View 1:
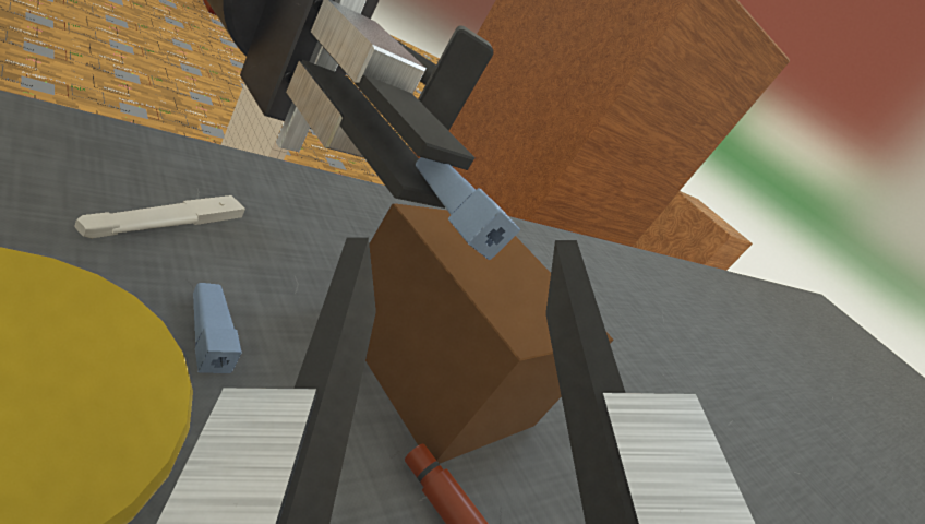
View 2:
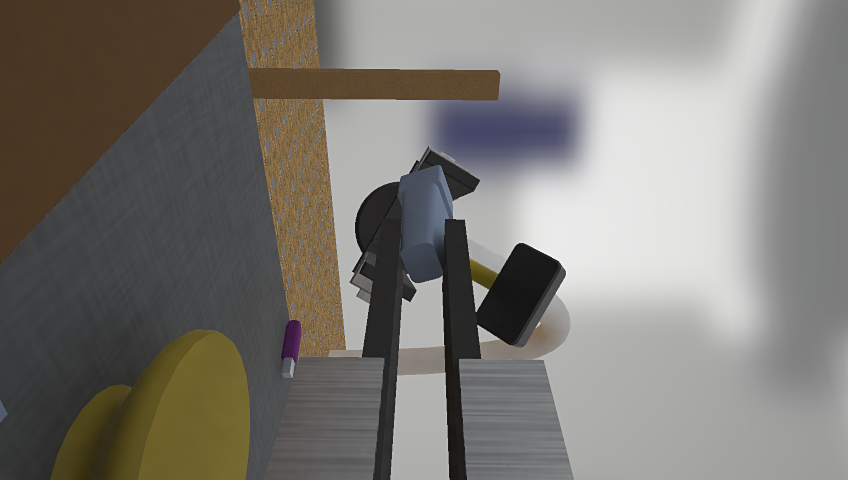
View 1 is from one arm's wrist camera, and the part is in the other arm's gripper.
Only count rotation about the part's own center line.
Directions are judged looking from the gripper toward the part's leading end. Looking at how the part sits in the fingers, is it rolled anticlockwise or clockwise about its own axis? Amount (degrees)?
20° anticlockwise

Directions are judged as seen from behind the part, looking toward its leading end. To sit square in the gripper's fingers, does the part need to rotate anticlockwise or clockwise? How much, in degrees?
20° clockwise
